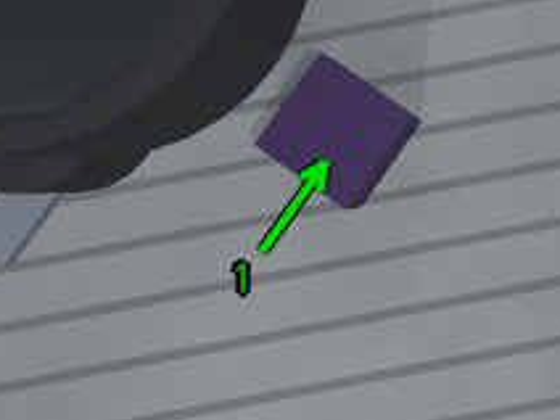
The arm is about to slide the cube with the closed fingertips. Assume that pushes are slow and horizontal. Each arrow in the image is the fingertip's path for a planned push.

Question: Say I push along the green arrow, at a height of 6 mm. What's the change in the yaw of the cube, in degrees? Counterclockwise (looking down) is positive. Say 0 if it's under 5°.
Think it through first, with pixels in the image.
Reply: The push goes from (263, 249) to (324, 164).
In the image, it goes mostly up.
The center of mass is at (341, 132). Projected to the push's height, it's at (346, 133).
The push's line passes through the center of mass.
Pushing up, through the center of mass, slides it with almost no turn.
Answer: 0
